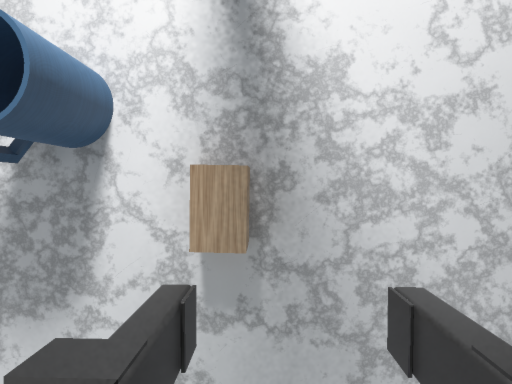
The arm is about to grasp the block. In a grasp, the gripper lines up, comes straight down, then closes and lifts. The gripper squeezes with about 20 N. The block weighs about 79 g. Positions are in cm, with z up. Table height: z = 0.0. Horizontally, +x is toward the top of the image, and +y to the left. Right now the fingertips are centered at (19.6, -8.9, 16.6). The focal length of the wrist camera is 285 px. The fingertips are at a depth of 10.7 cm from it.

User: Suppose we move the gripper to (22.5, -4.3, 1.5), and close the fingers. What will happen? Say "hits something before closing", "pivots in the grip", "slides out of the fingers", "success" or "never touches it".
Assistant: success

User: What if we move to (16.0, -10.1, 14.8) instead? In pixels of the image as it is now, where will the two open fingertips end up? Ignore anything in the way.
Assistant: (233, 376) and (396, 379)

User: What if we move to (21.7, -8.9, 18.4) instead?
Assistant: (181, 274) and (414, 277)

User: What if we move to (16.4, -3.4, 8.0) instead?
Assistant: (146, 301) and (249, 302)

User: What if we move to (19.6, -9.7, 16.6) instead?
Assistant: (218, 315) and (410, 318)
